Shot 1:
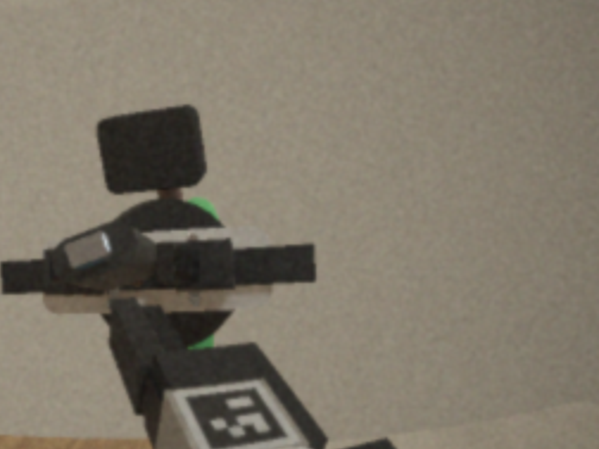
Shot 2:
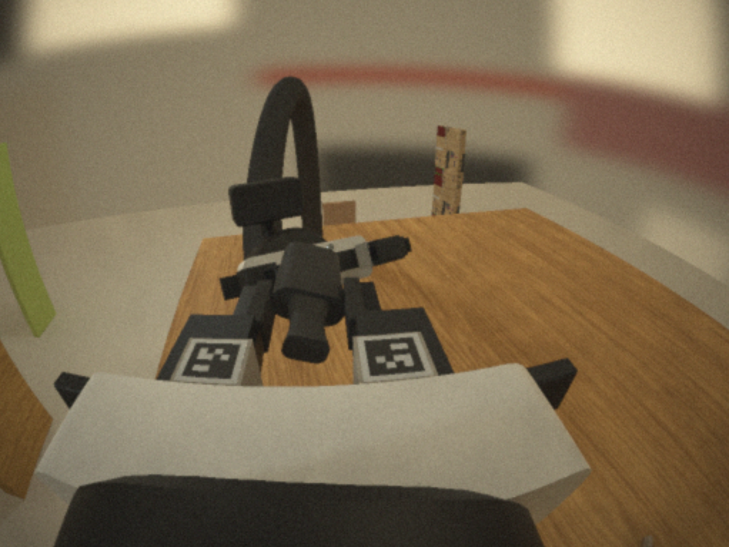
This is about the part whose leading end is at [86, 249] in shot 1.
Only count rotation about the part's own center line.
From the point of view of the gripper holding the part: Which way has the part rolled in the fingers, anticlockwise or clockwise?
Clockwise
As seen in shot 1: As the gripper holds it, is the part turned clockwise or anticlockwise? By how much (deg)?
Anticlockwise, 17°
